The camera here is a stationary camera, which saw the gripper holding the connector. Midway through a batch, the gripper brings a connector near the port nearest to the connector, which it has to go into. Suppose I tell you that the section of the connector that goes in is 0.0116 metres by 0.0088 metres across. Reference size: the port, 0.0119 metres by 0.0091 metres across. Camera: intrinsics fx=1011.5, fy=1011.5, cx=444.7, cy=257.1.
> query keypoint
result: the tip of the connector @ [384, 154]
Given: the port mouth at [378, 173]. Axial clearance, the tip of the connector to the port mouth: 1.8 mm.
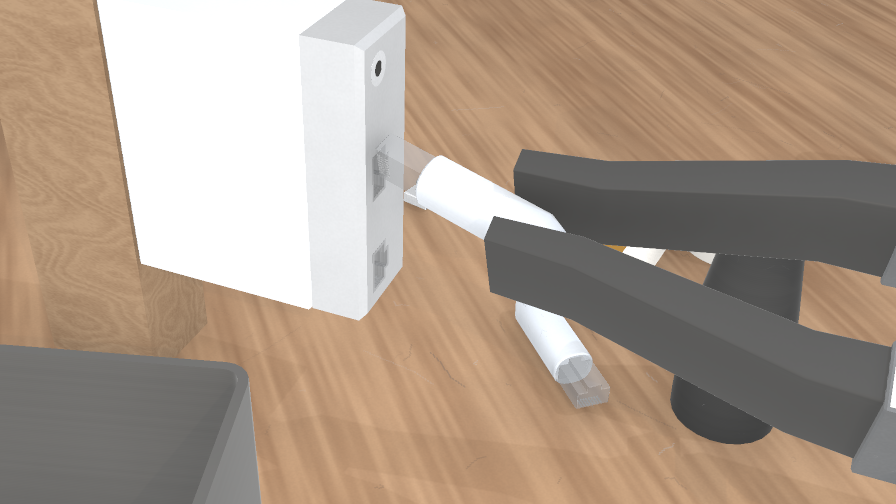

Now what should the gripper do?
Swing the connector's rear end 15° up in the image and 6° away from the camera, pivoting on its tip. Turn it 21° clockwise, as seen from its rear end. Shift the connector 0.0053 m down in the image and 0.0035 m away from the camera. Then guide it straight in.
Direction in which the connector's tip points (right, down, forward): [-0.81, -0.47, 0.35]
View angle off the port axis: 69°
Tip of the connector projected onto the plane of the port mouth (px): [378, 153]
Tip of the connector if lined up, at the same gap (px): [384, 174]
